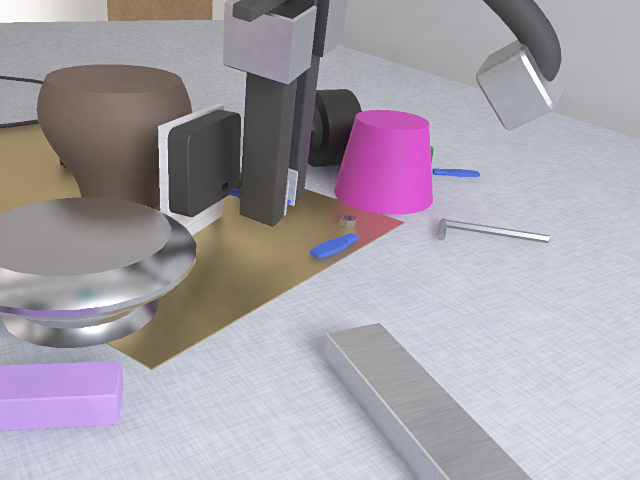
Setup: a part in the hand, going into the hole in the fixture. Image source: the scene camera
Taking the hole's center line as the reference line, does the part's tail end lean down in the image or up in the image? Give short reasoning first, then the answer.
Tip at (231, 191)
30 mm back along its center line: (278, 200)
If it were straight, that would be at (277, 202)
The difference has a component of 2.0 px up in the image
At about 1.75 px/mm, that's 2.0 / 1.75 = 1.1 mm
Its tail end leans asin(1.1 / 30) = 2° that way, so its tip points down in the image
Answer: up
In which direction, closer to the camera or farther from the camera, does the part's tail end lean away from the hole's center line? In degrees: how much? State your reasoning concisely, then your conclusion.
Tip at (231, 191)
30 mm back along its center line: (278, 200)
If it were straight, that would be at (277, 202)
The difference has a component of 0.2 px farther from the camera
At about 0.69 px/mm, that's 0.2 / 0.69 = 0.3 mm
Its tail end leans asin(0.3 / 30) = 1° that way, so its tip points closer to the camera
Answer: 1 degree farther
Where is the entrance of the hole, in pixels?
(224, 186)
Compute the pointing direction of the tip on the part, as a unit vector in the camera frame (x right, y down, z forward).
[-0.93, -0.19, 0.32]
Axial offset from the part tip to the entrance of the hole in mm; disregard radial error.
4.4 mm
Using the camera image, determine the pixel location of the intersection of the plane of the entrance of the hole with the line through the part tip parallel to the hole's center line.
(224, 190)
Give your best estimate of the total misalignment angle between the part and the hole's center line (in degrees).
2
